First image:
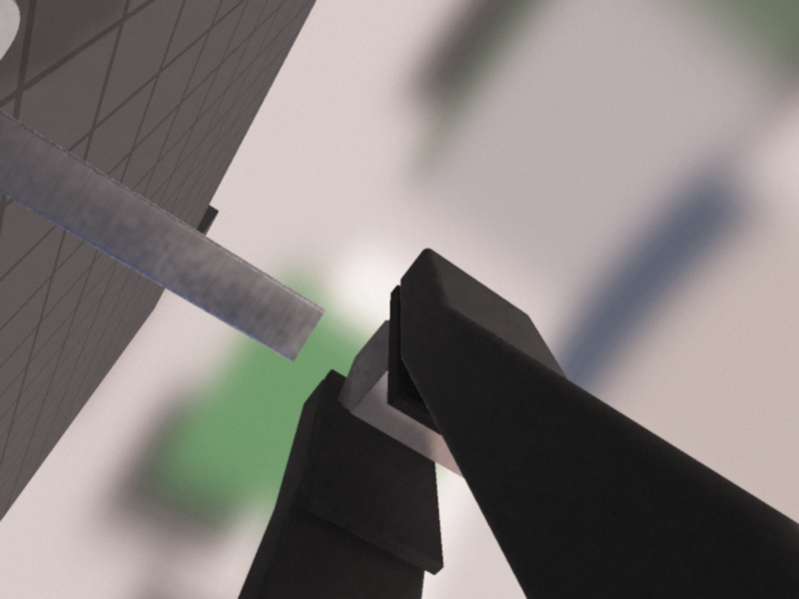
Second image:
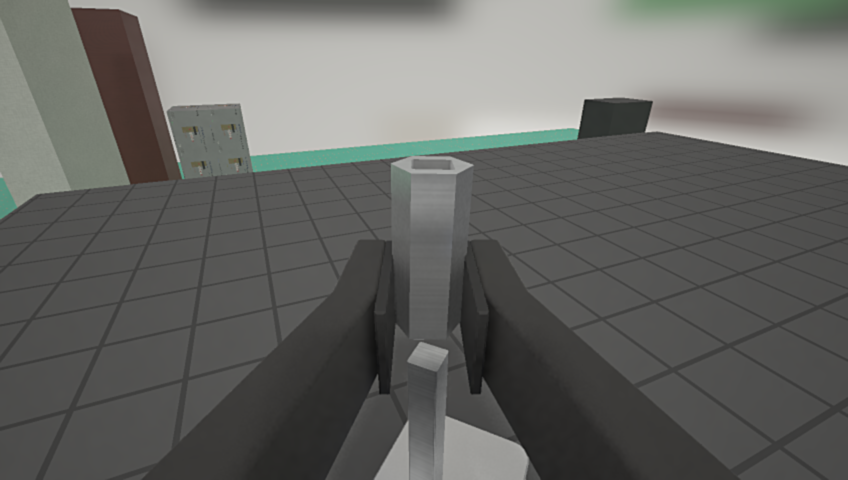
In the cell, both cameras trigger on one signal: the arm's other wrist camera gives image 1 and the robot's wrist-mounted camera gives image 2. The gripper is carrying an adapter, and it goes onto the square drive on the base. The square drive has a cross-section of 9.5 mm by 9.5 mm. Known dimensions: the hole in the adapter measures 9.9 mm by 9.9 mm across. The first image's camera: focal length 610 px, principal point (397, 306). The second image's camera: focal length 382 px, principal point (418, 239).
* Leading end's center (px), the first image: (368, 362)
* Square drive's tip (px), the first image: (306, 332)
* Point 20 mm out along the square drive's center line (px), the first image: (406, 392)
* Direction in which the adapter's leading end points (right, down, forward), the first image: [-0.80, -0.53, -0.28]
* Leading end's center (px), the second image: (427, 320)
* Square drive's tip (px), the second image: (428, 356)
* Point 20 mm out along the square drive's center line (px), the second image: (429, 299)
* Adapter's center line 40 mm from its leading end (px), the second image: (431, 184)
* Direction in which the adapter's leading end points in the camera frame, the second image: [-0.02, 0.91, 0.42]
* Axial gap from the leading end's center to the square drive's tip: 11.8 mm
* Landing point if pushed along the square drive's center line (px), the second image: (426, 352)
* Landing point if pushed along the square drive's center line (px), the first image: (308, 326)
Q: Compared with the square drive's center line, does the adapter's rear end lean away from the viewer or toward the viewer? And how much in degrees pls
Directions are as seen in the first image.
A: Away, 1 deg
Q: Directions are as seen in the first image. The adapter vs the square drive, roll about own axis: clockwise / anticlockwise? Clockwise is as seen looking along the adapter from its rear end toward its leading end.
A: Anticlockwise
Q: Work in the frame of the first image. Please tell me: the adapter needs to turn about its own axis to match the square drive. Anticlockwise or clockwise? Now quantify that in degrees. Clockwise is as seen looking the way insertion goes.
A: Clockwise, 25 deg
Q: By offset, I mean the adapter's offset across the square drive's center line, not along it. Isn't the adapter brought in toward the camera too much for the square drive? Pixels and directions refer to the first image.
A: No
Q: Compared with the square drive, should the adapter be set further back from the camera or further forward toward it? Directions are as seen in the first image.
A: Further forward
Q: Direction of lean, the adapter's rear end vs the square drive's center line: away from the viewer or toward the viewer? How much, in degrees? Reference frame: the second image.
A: Away, 1 deg
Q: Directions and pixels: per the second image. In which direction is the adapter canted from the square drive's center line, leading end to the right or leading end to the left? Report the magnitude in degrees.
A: Left, 1 deg
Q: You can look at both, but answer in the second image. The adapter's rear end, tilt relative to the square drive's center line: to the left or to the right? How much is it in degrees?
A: Right, 1 deg
